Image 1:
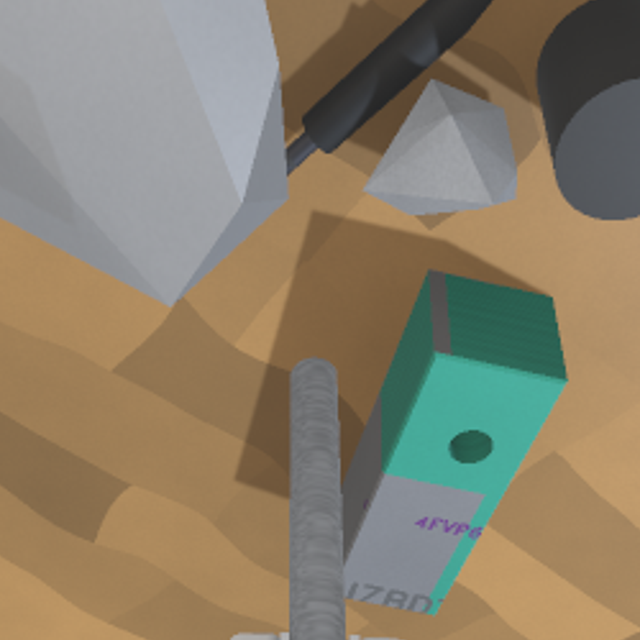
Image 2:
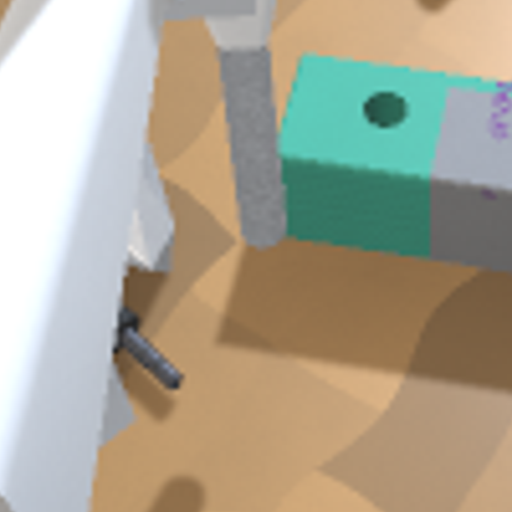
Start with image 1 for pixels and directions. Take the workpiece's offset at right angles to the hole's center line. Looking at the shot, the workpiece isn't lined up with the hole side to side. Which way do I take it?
Right
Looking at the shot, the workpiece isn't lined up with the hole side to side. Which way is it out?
Left
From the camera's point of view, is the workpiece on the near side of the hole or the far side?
The near side.
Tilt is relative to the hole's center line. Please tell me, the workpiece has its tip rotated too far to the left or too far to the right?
Too far to the left.
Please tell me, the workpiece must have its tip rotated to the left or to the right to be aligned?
To the right.
